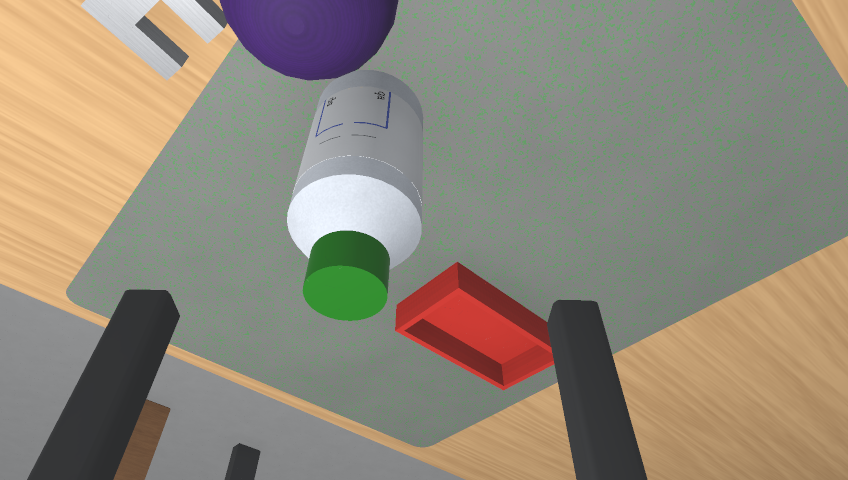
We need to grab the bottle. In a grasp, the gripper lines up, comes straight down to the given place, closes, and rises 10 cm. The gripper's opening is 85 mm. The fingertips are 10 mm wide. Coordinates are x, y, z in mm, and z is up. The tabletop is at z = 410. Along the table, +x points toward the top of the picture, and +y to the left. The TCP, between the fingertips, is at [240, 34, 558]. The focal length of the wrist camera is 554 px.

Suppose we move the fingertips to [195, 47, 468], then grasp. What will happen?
It's held firmly, and lifts cleanly.

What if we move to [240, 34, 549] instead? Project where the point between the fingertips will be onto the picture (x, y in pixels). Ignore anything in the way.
[367, 277]

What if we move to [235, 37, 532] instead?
[360, 244]

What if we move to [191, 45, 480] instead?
[361, 231]

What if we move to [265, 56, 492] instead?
[300, 67]
